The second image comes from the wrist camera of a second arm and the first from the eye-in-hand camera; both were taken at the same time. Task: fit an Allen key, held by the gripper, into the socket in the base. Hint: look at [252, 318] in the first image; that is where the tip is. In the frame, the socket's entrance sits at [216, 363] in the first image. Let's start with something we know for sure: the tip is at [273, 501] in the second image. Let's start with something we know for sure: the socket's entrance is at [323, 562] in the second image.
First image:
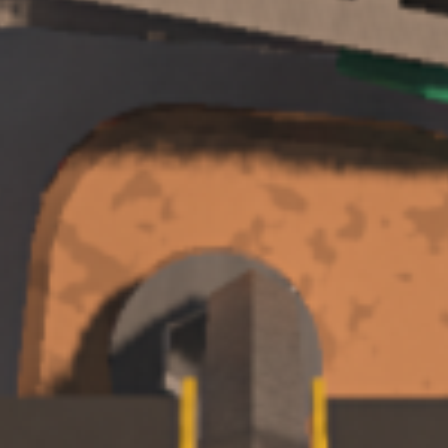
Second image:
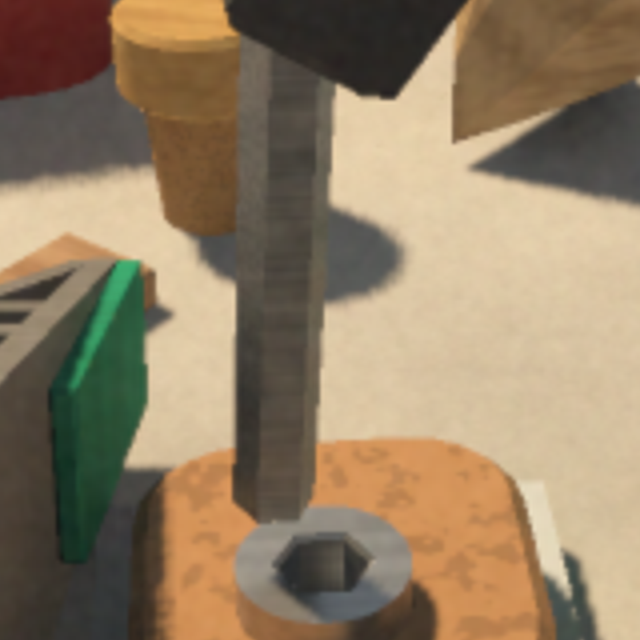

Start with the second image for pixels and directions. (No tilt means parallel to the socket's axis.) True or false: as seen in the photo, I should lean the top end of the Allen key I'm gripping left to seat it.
True
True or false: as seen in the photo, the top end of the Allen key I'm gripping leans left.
False
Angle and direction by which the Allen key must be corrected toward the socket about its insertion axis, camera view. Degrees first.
5° clockwise
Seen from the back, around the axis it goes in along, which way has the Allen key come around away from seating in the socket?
Counterclockwise
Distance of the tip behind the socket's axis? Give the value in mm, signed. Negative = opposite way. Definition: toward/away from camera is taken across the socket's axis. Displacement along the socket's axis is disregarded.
1.7
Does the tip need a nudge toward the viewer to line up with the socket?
Yes
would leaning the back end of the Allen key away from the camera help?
yes
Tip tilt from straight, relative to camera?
3° away from the camera.
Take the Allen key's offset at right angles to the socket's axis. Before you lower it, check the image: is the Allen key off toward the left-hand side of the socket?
Yes
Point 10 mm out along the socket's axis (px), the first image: [223, 387]
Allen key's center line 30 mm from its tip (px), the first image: [253, 427]
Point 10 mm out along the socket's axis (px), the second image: [320, 461]
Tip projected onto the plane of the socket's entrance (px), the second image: [275, 549]
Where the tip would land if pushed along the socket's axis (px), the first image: [248, 308]
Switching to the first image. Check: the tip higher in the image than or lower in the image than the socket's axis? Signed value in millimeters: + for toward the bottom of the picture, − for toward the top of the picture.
-3.5
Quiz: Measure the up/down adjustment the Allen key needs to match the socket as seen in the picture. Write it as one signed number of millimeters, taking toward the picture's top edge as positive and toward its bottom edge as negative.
-3.5 mm
